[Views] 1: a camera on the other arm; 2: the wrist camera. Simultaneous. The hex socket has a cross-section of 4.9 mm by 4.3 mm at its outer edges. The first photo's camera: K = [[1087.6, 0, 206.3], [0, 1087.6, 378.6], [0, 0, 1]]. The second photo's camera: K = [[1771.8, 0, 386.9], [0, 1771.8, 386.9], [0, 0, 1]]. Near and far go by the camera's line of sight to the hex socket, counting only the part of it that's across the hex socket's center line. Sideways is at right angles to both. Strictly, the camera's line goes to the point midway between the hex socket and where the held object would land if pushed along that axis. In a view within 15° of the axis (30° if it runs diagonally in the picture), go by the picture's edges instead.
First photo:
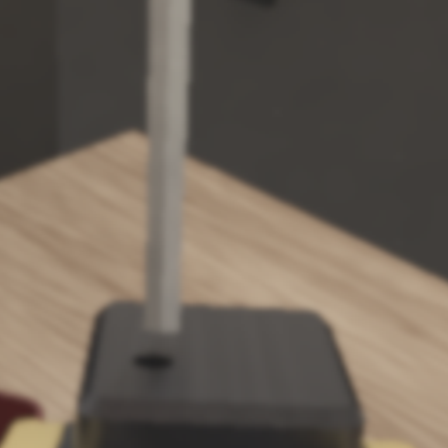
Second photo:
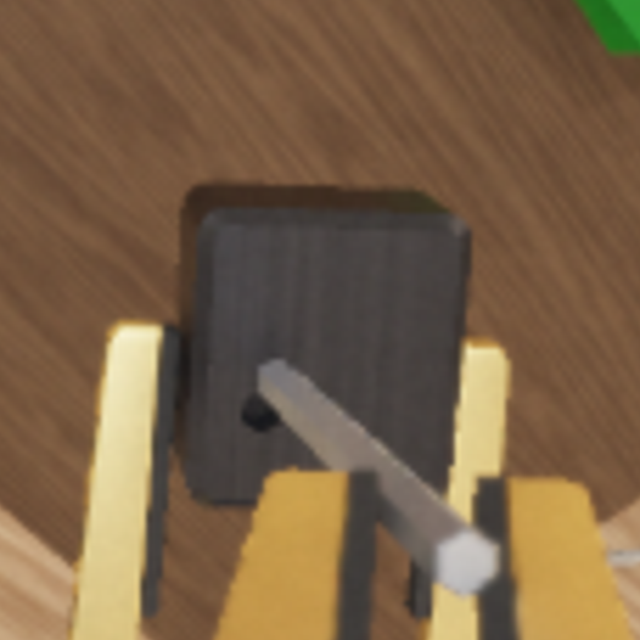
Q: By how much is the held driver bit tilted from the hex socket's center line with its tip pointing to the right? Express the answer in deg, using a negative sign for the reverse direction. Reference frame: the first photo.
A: 1.0

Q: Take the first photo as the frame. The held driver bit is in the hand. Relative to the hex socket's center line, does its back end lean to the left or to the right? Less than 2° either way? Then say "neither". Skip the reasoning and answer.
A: neither

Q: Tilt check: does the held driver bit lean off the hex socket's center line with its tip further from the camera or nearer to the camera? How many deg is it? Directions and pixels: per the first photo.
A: Nearer, 7.4°

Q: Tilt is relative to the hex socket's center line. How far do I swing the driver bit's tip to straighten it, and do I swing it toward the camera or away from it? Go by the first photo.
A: 7.4°, away from the camera

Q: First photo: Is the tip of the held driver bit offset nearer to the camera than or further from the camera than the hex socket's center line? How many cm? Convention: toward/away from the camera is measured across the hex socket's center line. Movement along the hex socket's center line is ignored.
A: Further, 0.40 cm

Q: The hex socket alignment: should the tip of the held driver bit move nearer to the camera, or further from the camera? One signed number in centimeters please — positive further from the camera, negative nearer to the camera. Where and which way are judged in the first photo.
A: -0.40

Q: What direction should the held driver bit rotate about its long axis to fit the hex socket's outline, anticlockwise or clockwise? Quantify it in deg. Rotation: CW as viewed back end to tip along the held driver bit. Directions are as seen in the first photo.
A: Can't tell exactly from this view: probably between 9.0° clockwise and 23.0° anticlockwise. I'd look again from closer, or from another side.

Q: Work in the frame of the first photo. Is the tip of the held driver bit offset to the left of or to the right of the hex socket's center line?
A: Right

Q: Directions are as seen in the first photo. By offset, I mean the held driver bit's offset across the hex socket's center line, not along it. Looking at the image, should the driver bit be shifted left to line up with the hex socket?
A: Yes

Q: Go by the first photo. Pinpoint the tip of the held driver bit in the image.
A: x=161, y=330

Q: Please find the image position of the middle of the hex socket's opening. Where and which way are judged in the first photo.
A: x=153, y=361

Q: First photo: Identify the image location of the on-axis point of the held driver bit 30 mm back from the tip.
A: x=169, y=40

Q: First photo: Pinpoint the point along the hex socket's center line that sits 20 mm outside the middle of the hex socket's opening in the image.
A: x=160, y=172

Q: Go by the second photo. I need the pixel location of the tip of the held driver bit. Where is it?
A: x=275, y=379

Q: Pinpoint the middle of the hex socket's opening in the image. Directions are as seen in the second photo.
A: x=262, y=411

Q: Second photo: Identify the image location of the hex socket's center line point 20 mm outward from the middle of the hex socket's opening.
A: x=297, y=474

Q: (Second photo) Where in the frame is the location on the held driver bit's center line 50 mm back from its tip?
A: x=378, y=479

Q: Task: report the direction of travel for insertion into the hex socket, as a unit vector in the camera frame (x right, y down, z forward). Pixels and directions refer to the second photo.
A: [-0.22, -0.28, 0.93]

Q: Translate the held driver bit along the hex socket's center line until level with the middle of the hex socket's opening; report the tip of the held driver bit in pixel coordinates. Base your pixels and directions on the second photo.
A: x=272, y=373

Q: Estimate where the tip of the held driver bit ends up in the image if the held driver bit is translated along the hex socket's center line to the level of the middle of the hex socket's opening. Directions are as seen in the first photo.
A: x=160, y=347

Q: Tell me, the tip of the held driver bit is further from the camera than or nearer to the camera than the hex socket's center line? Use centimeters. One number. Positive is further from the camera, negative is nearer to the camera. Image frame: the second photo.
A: -0.30
